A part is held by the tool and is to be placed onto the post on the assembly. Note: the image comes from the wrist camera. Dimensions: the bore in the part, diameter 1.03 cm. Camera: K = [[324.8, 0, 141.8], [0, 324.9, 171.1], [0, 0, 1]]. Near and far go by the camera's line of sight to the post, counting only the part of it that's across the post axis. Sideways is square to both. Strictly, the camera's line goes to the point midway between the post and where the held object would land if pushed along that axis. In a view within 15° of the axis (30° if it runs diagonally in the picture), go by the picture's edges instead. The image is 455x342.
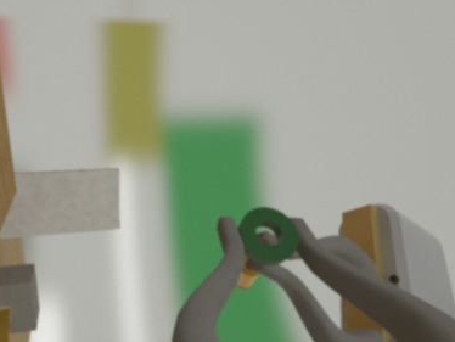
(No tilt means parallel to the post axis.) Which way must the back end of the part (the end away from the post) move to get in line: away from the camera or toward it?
Toward it

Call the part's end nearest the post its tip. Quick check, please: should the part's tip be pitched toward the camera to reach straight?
No

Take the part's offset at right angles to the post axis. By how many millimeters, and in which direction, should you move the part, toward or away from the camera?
4.2 mm away from the camera

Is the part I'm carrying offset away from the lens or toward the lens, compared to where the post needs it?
It's offset toward the lens.
